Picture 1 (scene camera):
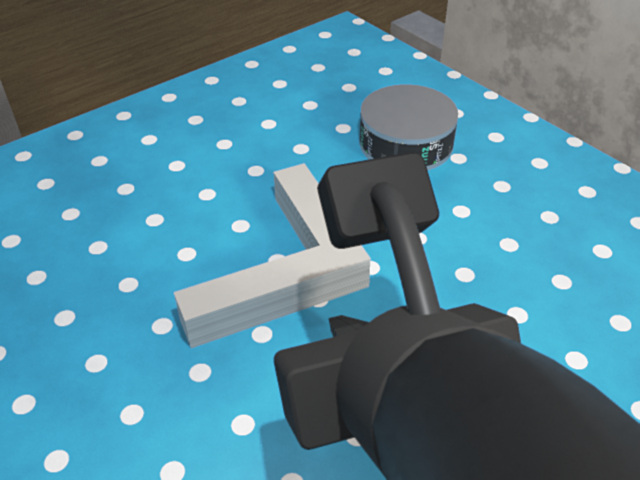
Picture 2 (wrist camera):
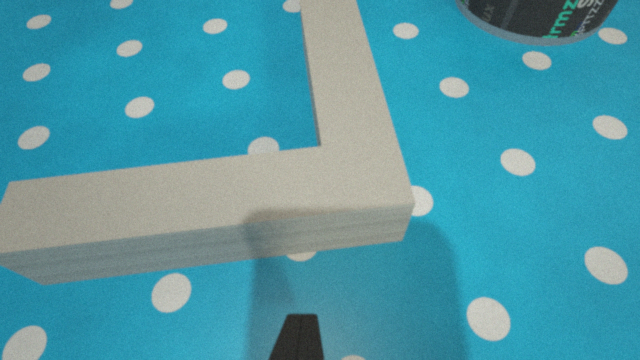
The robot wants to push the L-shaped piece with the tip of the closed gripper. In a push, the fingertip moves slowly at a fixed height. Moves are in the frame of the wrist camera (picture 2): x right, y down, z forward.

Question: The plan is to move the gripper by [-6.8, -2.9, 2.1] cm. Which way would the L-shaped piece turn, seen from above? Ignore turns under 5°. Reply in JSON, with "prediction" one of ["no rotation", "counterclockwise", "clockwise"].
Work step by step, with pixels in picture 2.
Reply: The push goes from [303, 323] to [124, 224].
In picture 2, it goes mostly left.
The center of mass is at [273, 153]. Projected to the push's height, it's at [274, 160].
The push's line passes below the center of mass.
Pushing left, below the center of mass, turns it clockwise.
Answer: {"prediction": "clockwise"}

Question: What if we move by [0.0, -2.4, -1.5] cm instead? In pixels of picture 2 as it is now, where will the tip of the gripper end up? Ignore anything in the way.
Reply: [300, 257]

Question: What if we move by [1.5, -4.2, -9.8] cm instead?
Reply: [500, 249]
